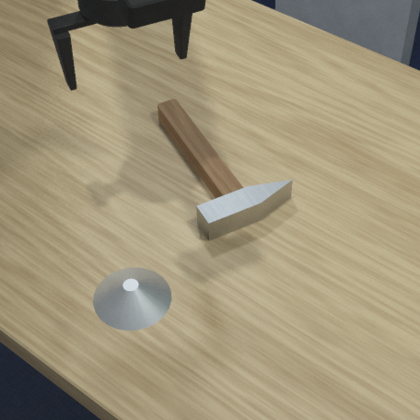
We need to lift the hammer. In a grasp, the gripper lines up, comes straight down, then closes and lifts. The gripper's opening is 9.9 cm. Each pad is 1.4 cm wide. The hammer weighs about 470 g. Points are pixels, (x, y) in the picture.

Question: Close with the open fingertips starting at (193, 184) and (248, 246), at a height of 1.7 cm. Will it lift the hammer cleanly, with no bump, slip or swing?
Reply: Yes
